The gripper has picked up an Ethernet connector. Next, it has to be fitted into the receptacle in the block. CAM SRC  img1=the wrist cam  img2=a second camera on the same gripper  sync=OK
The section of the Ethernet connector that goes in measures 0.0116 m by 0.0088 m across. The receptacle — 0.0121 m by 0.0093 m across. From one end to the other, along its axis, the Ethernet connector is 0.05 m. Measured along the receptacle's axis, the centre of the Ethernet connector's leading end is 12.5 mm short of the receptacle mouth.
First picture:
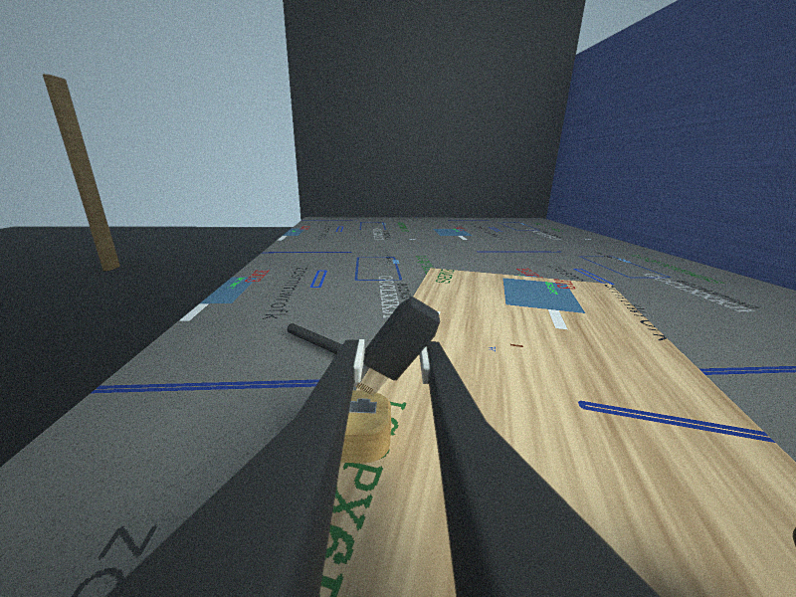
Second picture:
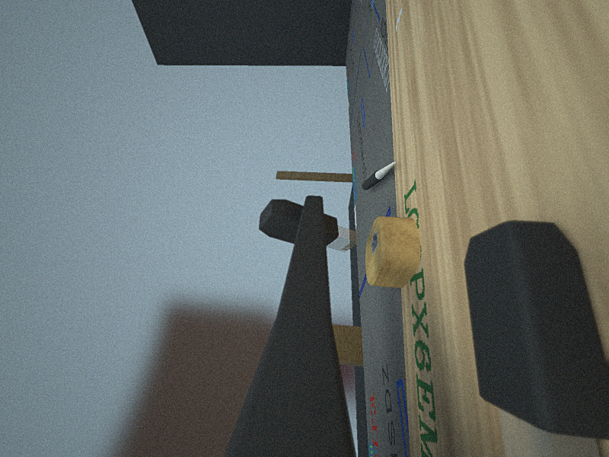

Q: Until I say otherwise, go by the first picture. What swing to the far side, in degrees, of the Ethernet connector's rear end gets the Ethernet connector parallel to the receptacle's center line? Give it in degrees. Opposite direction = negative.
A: 10

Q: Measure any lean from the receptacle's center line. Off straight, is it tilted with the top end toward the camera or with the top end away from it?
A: Top toward

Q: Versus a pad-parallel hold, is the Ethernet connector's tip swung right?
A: No

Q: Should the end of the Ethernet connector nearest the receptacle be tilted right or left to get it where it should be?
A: right

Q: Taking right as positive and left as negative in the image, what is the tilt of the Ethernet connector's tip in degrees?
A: -31°
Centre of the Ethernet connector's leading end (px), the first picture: (363, 386)
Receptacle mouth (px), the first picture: (362, 407)
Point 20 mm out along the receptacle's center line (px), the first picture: (362, 371)
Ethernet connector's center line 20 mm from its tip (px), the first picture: (386, 357)
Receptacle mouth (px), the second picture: (374, 243)
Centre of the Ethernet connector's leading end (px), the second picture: (350, 242)
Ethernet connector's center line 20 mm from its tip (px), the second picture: (319, 232)
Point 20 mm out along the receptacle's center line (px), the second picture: (336, 241)
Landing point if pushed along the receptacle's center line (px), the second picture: (374, 243)
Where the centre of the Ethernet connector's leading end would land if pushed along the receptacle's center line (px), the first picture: (363, 408)
